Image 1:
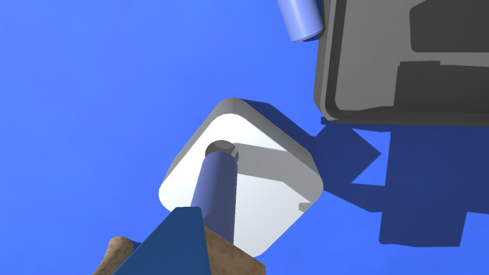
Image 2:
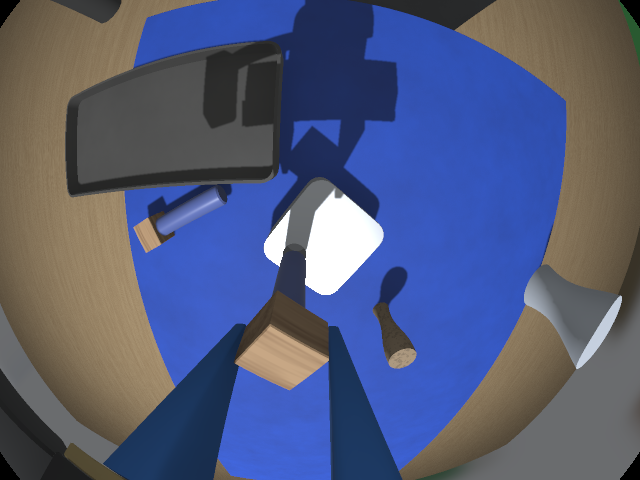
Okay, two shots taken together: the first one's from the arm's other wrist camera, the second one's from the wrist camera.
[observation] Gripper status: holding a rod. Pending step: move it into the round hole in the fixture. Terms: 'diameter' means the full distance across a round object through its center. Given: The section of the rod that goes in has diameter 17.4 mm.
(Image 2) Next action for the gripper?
It's lined up and straight, so push it straight in.

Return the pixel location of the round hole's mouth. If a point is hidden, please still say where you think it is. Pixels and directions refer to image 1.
[221, 155]

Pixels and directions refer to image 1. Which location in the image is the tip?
[220, 166]

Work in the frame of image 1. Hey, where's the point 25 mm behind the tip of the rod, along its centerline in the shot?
[215, 192]

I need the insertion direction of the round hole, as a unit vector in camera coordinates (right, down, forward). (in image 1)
[0.01, -0.36, 0.93]

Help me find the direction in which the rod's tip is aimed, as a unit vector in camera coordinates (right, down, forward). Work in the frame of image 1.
[0.01, -0.36, 0.93]

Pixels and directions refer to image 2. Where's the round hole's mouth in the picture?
[294, 254]

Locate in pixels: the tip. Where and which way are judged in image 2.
[293, 261]

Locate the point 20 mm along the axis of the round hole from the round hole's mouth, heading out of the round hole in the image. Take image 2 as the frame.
[292, 266]

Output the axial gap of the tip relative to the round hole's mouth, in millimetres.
12.6

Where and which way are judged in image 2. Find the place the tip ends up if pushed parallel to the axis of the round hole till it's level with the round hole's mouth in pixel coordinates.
[294, 254]

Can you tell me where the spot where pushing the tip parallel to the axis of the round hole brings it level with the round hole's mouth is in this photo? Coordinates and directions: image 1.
[221, 155]
